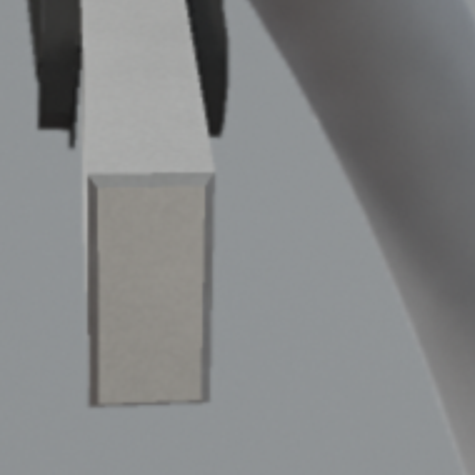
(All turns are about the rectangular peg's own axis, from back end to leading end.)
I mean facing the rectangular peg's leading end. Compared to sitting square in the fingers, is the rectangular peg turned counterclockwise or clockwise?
counterclockwise
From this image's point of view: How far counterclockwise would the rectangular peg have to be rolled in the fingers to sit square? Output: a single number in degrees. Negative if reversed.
-4
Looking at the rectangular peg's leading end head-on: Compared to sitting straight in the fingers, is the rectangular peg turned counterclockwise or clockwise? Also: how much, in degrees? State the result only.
counterclockwise, 4°
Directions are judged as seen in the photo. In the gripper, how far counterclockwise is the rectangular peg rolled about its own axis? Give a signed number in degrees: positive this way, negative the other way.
+4
